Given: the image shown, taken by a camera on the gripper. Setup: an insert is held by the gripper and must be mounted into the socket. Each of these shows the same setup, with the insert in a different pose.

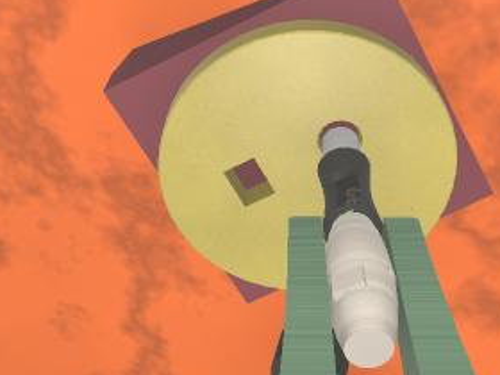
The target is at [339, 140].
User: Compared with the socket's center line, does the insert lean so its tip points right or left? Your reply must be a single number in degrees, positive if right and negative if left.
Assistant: 2
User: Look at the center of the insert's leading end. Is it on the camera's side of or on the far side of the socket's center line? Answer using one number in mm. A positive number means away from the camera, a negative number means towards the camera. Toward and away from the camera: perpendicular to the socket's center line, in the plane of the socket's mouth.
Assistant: 0.1
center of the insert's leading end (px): [340, 142]
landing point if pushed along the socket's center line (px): [339, 140]
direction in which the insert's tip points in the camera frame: [-0.02, -0.35, 0.94]

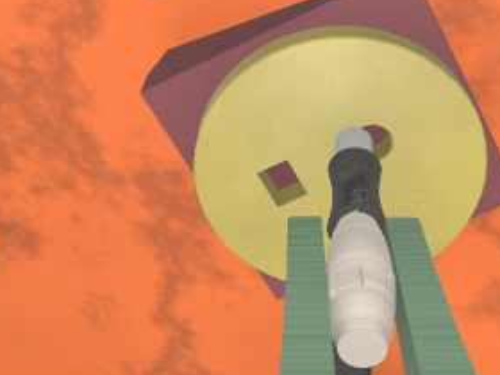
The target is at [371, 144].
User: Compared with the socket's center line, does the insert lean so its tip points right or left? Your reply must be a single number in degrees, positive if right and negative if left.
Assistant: 4
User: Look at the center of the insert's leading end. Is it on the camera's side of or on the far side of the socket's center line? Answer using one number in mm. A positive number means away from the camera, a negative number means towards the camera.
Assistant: -3.0
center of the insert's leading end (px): [353, 142]
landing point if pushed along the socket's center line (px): [352, 135]
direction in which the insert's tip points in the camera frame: [0.05, -0.35, 0.94]

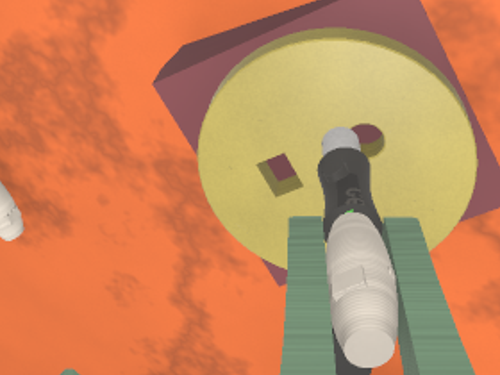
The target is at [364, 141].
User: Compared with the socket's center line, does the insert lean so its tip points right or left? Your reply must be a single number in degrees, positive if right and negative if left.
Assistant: -5
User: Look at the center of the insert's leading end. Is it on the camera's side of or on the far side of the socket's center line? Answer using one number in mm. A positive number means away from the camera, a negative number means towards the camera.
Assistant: -6.1
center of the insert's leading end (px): [340, 142]
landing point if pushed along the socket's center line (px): [340, 118]
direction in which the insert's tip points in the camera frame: [-0.02, -0.35, 0.94]

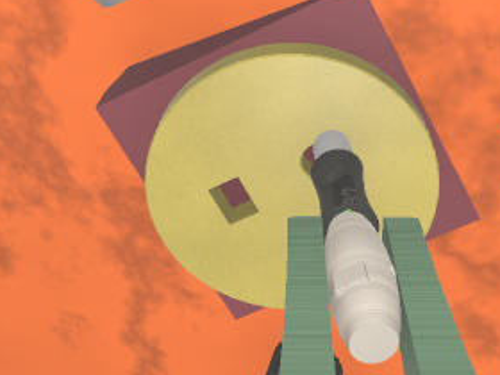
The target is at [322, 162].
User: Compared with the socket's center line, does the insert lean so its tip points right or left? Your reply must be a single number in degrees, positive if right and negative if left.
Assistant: -4
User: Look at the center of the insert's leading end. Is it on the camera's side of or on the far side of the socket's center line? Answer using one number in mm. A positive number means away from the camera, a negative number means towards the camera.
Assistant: -4.7
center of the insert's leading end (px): [331, 145]
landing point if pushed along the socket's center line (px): [331, 143]
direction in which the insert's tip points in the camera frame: [-0.06, -0.32, 0.95]

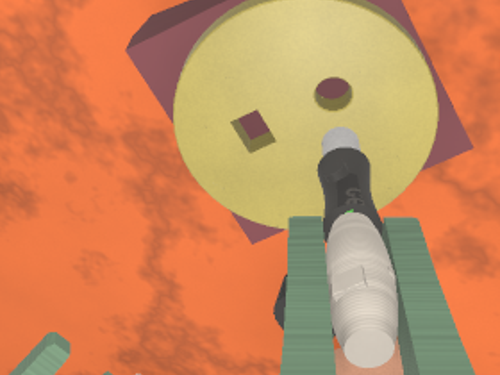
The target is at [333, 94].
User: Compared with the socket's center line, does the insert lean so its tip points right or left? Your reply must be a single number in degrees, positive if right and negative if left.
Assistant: 0
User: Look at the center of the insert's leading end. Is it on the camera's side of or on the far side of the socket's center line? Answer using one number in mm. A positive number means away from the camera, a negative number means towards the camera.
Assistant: 0.0
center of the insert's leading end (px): [340, 142]
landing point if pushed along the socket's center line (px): [333, 94]
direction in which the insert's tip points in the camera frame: [-0.02, -0.35, 0.94]

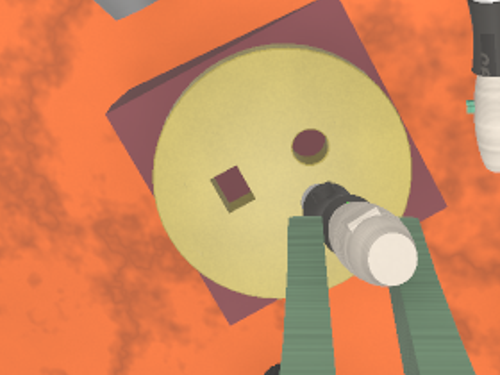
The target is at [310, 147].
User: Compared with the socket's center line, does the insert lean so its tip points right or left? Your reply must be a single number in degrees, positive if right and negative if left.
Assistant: -8
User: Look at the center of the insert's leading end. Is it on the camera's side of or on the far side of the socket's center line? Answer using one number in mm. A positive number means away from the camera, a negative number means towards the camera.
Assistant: 3.7
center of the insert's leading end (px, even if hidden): [318, 202]
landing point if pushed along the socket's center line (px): [306, 162]
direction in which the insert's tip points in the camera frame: [-0.16, 0.13, 0.98]

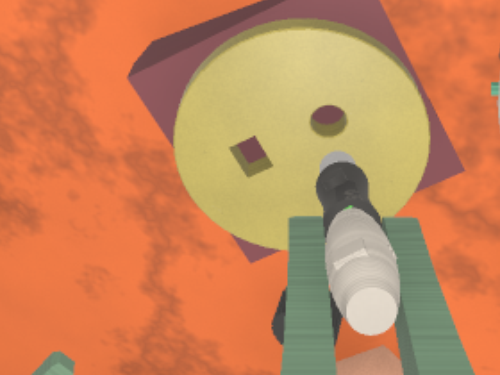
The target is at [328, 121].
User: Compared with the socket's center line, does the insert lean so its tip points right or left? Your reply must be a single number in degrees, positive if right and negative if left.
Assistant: -2
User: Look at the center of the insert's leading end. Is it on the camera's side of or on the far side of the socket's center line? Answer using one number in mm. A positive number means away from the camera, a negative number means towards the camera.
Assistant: -3.0
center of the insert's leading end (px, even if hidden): [337, 167]
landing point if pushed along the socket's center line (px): [330, 111]
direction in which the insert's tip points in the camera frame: [-0.03, -0.14, 0.99]

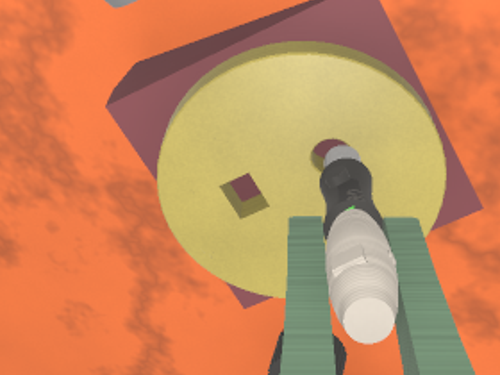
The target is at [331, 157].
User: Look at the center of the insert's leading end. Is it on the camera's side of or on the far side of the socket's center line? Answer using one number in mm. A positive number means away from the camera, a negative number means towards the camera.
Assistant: -1.3
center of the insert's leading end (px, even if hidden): [342, 161]
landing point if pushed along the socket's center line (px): [341, 151]
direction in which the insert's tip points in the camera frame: [0.00, -0.19, 0.98]
